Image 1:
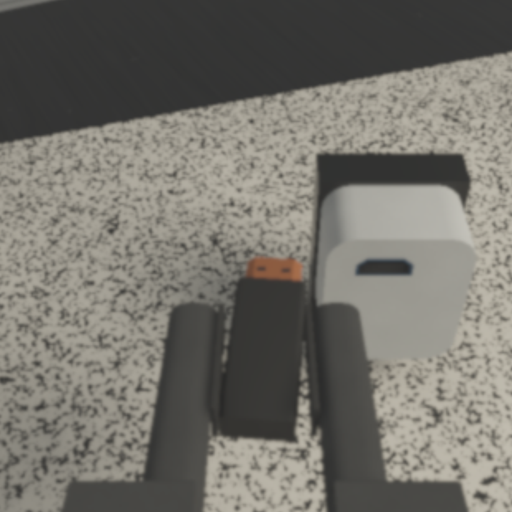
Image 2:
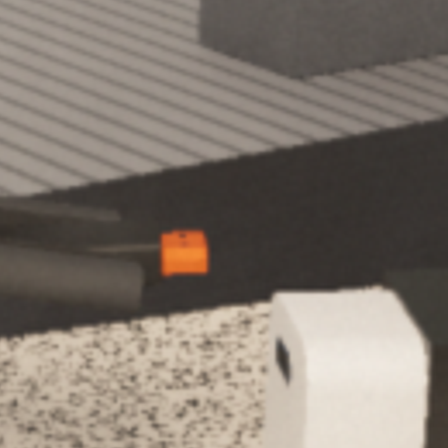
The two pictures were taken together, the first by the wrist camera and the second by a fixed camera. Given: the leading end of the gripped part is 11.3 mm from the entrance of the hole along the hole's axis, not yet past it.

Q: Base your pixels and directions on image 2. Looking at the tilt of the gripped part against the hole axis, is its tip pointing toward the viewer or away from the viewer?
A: toward

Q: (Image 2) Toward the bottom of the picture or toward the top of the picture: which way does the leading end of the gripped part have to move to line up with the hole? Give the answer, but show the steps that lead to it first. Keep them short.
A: Tip at [204, 250], hole at [283, 359]
Gap along the axis ≈ 11.3 mm
Pushed straight in, it lands at [259, 249]
Its miss has a component of 110.6 px toward the top of the picture
Scale that way ≈ 4.96 px/mm
Offset = 110.6 / 4.96 = 22.3 mm
Answer: down

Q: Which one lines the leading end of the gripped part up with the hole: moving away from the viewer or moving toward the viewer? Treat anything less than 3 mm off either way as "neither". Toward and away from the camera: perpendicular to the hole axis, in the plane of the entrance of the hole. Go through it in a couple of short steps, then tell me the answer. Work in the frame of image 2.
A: Image 2: tip at [204, 250], hole at [283, 359]
Image 1: tip at [274, 263], hole at [384, 267]
Let g be the gap along the axis, d the offset away from image 2's camera, and s the offset downward in image 2
s ≈ -22.3 mm
In image 2 it looks 15.7 mm out along the axis: 0.98 g + 0.18 d = 15.7
In image 1 it looks -27.3 mm across the axis (right is positive): -0.99 d + 0.11 s = -27.3
Solving: g = 11.4 mm, d = 25.1 mm
Answer: toward
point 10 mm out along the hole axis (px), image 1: [389, 293]
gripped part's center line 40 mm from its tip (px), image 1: [260, 396]
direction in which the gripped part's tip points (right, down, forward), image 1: [0.09, -0.73, 0.67]
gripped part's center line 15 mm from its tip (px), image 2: [131, 253]
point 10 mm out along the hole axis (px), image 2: [233, 360]
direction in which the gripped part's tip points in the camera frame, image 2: [0.98, -0.03, 0.17]
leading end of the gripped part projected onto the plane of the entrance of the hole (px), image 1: [274, 233]
